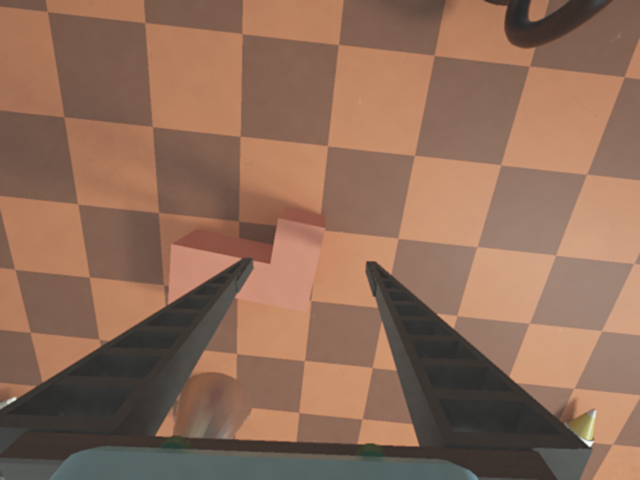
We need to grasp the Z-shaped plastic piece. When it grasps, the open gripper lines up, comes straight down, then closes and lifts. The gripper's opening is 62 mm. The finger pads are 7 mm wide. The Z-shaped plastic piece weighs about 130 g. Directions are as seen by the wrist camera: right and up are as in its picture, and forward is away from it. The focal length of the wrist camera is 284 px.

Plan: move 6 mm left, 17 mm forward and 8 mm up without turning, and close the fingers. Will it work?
Yes.

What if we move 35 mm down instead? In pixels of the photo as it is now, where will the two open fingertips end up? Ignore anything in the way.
[253, 325] and [365, 329]
